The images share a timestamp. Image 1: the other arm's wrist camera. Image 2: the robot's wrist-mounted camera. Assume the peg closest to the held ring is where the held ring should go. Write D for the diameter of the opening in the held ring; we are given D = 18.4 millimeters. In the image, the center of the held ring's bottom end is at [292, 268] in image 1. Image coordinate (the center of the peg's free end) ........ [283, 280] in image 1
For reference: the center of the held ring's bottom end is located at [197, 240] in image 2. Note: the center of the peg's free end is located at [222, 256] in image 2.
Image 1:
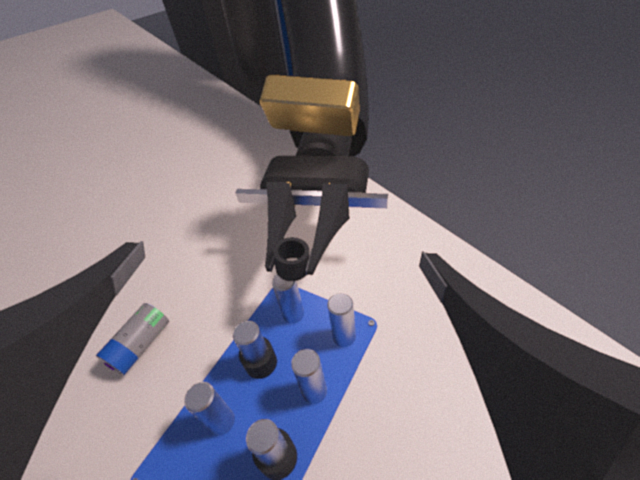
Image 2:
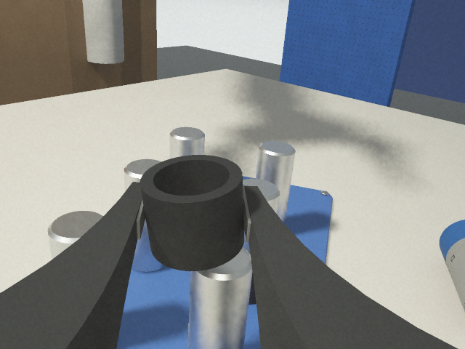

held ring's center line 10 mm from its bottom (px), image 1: [291, 258]
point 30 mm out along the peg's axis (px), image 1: [275, 253]
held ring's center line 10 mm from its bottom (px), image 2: [194, 208]
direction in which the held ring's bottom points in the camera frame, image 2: [0.04, 0.88, 0.46]
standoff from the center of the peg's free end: 8.6 mm
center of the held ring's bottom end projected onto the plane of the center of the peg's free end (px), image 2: [196, 267]
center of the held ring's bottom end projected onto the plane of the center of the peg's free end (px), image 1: [294, 275]
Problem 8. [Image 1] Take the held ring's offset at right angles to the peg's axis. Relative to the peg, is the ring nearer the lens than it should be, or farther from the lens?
Farther
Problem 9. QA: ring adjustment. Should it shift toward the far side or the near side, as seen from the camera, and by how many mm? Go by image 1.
Near side, 1.3 mm
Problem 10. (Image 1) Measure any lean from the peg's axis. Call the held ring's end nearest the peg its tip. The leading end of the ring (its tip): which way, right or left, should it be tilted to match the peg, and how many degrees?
Right, 7°
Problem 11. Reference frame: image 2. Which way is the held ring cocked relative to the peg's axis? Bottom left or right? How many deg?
6° right
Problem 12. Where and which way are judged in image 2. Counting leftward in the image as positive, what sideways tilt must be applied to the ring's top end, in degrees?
-6°
